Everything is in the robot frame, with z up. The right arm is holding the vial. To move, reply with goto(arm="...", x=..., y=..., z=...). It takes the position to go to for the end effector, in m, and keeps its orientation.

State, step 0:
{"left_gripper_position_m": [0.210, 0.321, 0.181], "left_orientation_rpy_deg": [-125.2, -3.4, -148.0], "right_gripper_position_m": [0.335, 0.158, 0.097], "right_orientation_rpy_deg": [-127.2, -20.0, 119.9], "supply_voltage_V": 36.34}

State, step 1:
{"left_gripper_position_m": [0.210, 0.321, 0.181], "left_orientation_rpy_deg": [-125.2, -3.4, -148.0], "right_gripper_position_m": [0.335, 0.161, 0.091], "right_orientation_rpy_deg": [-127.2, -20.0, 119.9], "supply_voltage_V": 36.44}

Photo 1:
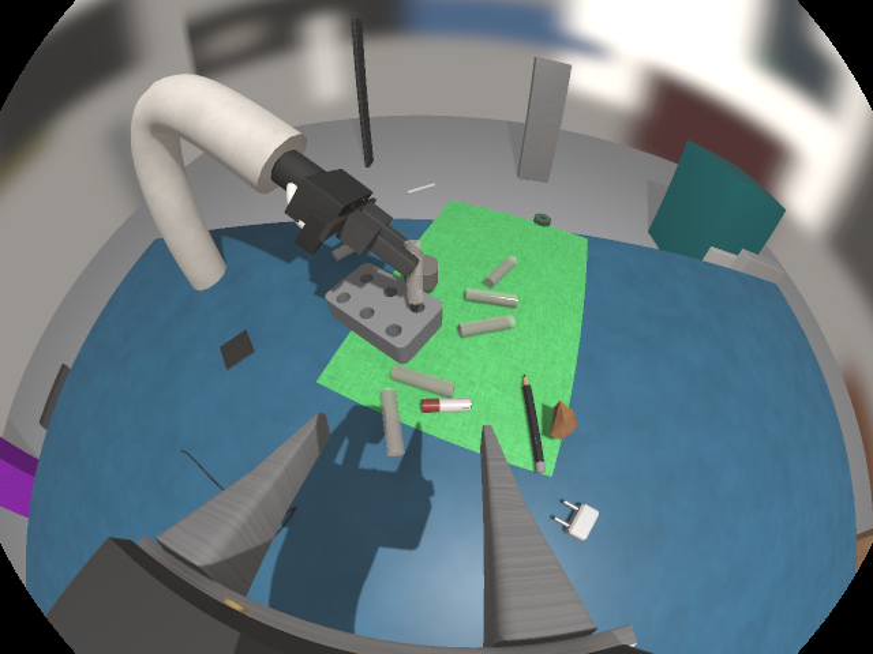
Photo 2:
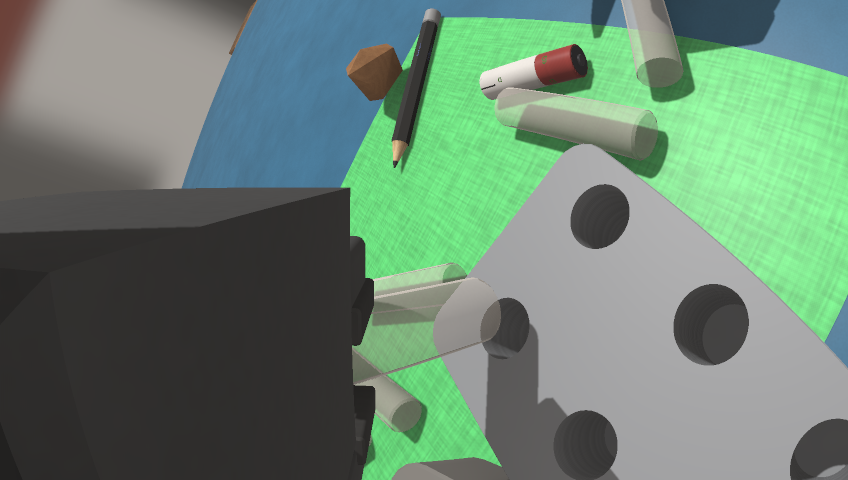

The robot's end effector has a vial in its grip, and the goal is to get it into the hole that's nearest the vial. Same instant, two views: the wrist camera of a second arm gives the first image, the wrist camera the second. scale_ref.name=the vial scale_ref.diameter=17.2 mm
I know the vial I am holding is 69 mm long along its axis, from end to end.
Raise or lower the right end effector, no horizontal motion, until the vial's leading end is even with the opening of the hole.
goto(arm="right", x=0.335, y=0.161, z=0.077)
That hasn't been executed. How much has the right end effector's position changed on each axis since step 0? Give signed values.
[0.000, 0.003, -0.006]
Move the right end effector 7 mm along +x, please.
goto(arm="right", x=0.342, y=0.161, z=0.091)
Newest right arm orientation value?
[-127.2, -20.0, 119.9]
